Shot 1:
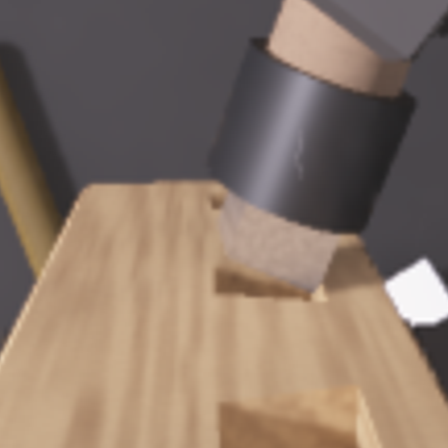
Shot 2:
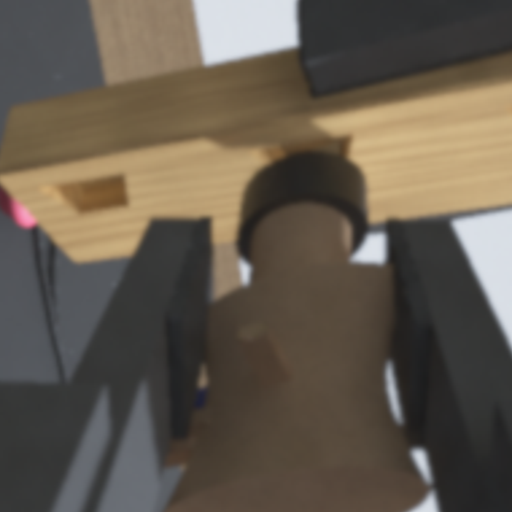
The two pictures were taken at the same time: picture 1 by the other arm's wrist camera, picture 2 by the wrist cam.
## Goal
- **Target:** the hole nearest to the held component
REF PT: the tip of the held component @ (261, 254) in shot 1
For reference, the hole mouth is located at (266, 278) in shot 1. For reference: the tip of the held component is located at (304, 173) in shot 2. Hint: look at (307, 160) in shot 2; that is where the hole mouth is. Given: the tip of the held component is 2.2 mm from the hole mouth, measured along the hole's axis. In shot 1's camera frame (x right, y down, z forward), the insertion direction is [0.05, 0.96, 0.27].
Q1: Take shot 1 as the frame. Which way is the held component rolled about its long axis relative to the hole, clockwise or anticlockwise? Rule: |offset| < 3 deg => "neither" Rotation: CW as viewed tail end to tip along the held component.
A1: Anticlockwise

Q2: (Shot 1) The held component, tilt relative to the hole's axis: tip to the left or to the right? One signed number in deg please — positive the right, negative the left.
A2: -21

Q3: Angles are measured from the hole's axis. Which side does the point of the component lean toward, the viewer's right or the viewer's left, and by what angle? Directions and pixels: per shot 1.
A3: The viewer's left, 21°

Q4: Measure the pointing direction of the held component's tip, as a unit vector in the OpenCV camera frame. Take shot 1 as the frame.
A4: [-0.30, 0.89, 0.36]

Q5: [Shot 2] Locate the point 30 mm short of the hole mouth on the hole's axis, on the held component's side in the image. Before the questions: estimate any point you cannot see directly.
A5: (306, 320)

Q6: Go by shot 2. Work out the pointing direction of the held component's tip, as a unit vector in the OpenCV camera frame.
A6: [0.13, -0.60, 0.79]

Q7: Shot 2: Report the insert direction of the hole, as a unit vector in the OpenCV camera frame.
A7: [0.08, -0.85, 0.52]

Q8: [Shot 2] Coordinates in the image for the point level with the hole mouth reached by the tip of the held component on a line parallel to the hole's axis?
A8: (304, 162)

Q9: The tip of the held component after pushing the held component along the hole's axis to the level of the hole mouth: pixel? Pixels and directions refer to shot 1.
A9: (261, 277)

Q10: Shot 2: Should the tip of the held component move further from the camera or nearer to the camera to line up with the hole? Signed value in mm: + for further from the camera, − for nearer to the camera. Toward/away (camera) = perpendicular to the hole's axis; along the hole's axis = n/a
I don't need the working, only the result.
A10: -0.6

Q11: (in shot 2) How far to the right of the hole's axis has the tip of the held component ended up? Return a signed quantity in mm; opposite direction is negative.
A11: -0.6
